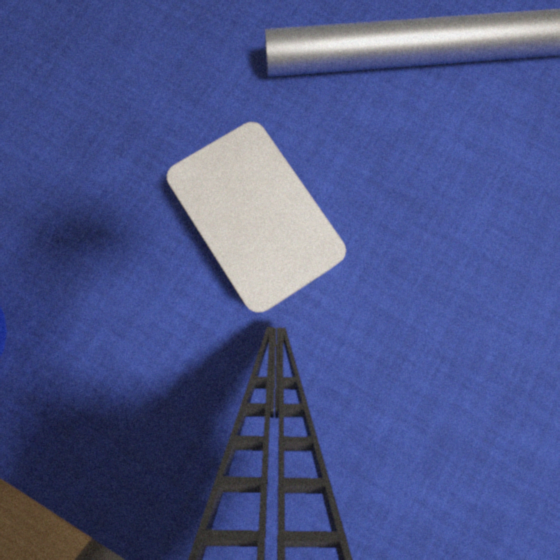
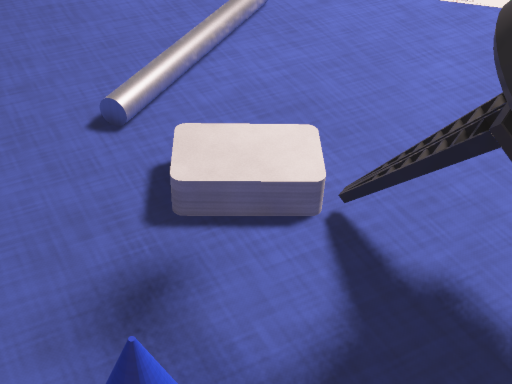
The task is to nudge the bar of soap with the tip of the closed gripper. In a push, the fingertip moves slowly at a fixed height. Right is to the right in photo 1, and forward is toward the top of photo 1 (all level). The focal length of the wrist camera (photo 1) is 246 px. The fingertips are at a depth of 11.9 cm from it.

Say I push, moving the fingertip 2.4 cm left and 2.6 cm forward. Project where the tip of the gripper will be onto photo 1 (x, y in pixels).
(227, 278)

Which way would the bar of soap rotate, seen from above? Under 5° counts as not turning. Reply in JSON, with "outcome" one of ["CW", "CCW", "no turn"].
{"outcome": "CW"}
